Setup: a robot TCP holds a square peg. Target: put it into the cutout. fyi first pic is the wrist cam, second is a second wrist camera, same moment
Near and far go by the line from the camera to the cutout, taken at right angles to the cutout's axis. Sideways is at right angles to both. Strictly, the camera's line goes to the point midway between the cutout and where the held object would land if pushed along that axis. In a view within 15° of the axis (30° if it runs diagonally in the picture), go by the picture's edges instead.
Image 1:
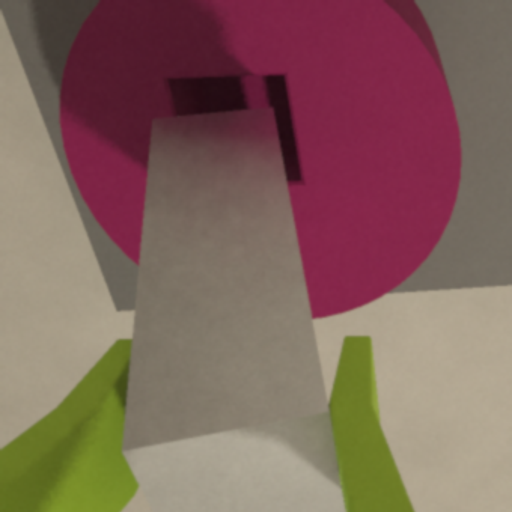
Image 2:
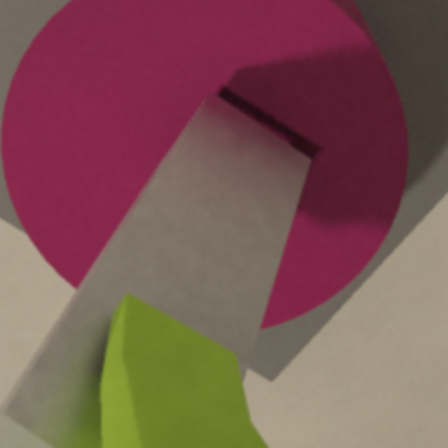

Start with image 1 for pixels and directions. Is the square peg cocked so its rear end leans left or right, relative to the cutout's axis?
right

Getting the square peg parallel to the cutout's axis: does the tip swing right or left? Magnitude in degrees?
10.6 degrees right

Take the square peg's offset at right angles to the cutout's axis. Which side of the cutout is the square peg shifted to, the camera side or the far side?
The far side, 4.5 mm.

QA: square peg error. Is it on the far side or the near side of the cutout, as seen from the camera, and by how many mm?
Far side, 4.5 mm

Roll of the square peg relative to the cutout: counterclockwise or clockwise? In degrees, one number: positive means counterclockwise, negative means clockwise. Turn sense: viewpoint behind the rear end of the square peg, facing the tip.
-0.1
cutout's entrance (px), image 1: x=237, y=133
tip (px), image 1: x=226, y=165
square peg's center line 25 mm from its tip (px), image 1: x=230, y=214
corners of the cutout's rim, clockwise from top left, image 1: x=166, y=79, x=284, y=75, x=301, y=182, x=195, y=187
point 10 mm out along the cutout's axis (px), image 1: x=232, y=147
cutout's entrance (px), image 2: x=239, y=163
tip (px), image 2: x=228, y=167
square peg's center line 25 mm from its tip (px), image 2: x=203, y=217
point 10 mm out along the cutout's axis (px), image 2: x=237, y=178
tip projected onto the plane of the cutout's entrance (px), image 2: x=230, y=149
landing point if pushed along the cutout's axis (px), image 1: x=233, y=148

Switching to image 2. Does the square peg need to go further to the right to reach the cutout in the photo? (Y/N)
Y

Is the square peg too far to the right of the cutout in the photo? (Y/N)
N
